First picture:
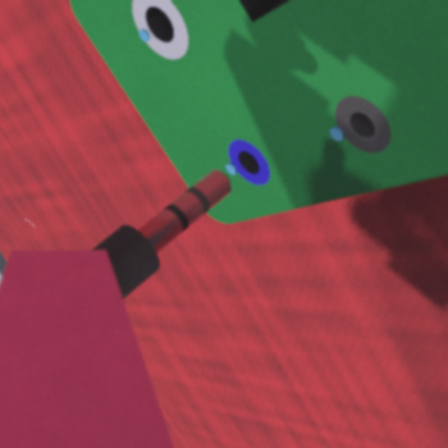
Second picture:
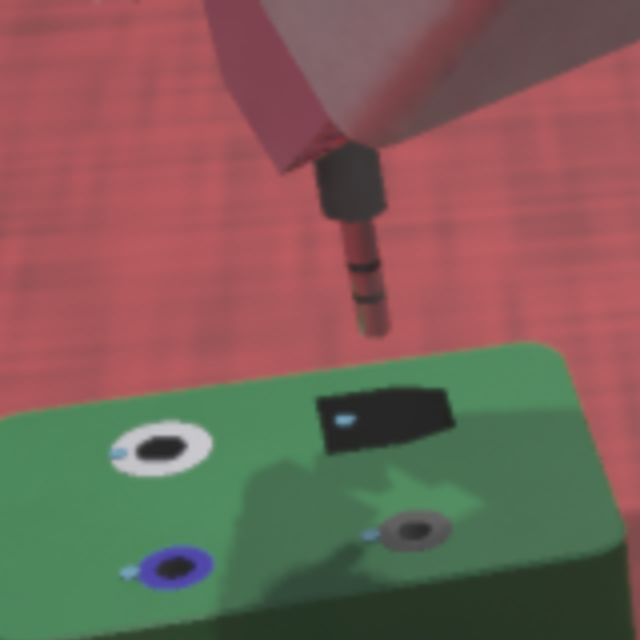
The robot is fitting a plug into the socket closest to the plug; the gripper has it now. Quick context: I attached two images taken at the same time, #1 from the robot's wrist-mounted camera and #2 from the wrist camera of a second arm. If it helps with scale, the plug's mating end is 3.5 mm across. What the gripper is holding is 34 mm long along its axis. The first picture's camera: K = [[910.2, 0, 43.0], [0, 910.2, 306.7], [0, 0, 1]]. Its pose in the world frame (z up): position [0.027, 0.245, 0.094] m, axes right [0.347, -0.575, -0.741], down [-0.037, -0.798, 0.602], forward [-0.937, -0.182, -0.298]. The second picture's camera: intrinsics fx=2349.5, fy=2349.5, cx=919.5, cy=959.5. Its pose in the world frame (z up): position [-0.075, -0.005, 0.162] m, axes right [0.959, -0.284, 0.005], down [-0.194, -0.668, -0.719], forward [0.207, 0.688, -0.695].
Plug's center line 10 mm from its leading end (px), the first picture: (164, 228)
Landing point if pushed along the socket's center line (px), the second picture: (405, 502)
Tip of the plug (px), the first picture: (223, 179)
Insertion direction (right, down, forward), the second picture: [-0.01, 0.72, 0.70]
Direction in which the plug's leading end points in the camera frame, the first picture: [0.74, -0.60, 0.30]
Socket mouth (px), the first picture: (362, 124)
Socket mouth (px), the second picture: (414, 531)
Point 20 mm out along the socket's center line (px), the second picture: (386, 367)
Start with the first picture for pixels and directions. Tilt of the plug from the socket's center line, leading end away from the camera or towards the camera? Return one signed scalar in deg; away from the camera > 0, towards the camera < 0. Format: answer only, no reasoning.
0
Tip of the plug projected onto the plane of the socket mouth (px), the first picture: (337, 86)
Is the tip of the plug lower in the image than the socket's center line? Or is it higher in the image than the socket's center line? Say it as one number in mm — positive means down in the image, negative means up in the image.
-5.8
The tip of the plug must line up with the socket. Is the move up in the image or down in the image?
Down
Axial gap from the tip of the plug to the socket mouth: 20.9 mm
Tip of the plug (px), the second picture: (376, 333)
